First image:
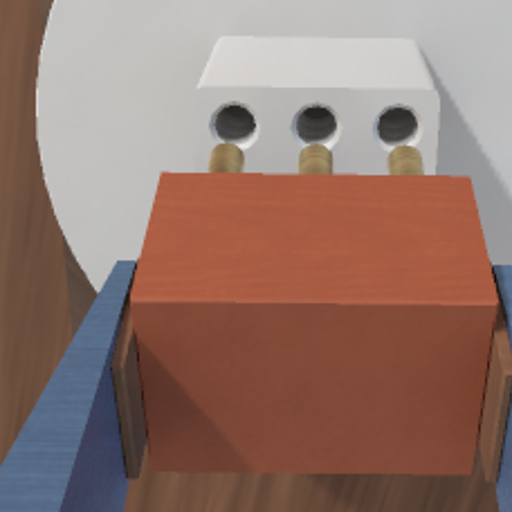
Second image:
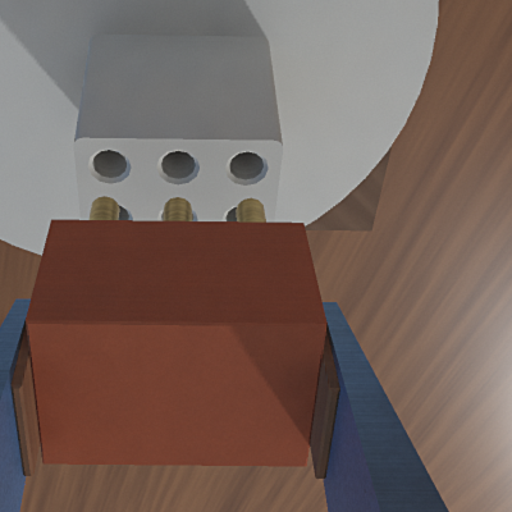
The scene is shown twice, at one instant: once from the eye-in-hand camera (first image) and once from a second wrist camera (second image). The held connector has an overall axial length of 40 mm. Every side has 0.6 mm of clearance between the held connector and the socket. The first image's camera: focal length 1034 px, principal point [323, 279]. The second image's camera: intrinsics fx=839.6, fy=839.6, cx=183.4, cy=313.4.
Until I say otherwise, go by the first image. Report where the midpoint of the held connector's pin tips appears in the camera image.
[315, 197]
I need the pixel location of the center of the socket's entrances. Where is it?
[316, 166]
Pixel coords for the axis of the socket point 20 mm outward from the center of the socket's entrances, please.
[315, 215]
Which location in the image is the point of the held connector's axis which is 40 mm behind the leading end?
[313, 392]
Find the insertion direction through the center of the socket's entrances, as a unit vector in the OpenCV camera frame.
[0.00, -0.42, 0.91]
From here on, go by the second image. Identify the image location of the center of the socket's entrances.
[177, 194]
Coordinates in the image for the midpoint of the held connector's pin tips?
[177, 241]
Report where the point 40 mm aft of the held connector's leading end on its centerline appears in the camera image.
[175, 398]
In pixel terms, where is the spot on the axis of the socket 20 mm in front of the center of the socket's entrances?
[177, 272]
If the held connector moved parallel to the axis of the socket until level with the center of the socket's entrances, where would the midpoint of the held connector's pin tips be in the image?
[177, 193]
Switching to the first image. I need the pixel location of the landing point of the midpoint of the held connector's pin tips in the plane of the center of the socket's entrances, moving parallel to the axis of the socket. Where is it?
[316, 167]
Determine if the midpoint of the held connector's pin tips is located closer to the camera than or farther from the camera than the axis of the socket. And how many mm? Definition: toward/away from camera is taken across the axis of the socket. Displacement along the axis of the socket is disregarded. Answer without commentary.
Farther, 0.2 mm
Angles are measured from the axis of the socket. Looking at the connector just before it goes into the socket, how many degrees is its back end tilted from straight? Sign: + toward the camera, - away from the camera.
-11°
